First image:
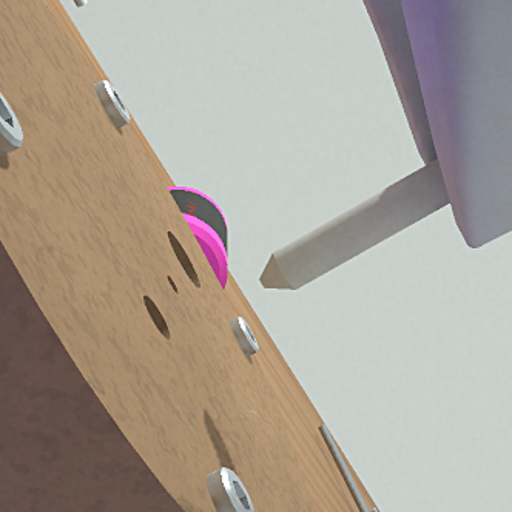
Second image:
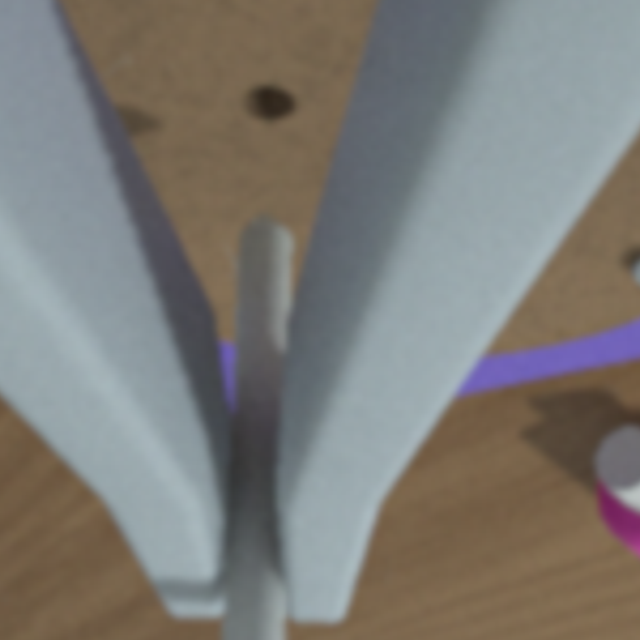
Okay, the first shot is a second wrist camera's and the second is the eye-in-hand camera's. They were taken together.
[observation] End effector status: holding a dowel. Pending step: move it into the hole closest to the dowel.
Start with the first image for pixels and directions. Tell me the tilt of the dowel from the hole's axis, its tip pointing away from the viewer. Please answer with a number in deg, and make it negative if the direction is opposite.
4

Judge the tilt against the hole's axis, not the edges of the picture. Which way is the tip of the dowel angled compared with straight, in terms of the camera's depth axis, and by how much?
Away from the camera, 4°

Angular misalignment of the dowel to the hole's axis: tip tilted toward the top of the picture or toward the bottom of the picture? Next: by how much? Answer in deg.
4 degrees down

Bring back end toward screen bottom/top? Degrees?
Toward screen bottom, 4°

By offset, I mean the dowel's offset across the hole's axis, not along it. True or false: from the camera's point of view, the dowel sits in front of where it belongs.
False

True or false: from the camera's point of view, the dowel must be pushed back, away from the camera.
False

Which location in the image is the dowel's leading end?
(262, 283)

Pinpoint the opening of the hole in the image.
(157, 317)

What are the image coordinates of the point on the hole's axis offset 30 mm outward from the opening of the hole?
(414, 195)

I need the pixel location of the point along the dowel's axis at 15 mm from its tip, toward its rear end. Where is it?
(381, 216)

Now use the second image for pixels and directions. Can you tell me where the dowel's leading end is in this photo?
(265, 216)

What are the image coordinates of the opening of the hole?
(268, 103)

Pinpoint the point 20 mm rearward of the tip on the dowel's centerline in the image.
(260, 392)

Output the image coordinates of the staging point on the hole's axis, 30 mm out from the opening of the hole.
(251, 371)

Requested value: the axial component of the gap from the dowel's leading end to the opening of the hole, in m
0.0110

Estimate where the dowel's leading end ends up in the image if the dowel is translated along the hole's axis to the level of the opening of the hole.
(270, 128)

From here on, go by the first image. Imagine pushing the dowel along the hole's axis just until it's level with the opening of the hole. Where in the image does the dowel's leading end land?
(170, 327)
